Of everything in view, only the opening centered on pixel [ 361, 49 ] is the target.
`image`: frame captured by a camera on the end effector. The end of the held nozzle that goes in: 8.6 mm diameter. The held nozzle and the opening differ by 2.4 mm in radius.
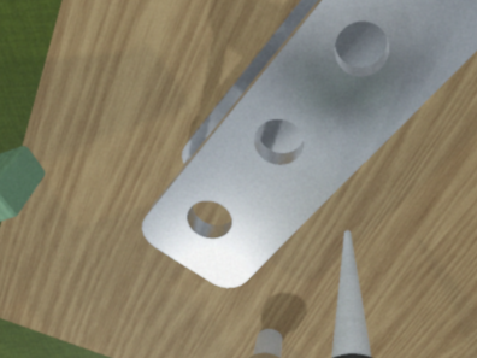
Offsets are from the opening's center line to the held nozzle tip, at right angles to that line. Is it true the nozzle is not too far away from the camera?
No
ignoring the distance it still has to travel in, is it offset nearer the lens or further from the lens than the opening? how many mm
further from the lens, 45.5 mm
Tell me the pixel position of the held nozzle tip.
(347, 233)
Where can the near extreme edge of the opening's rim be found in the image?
(360, 21)
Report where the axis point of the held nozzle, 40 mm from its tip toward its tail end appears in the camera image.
(350, 339)
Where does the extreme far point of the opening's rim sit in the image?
(363, 76)
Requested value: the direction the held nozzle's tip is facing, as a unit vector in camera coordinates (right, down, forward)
[0.00, -0.53, 0.85]
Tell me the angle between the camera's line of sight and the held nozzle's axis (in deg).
34°
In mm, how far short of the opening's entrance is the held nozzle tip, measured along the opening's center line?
13.0 mm
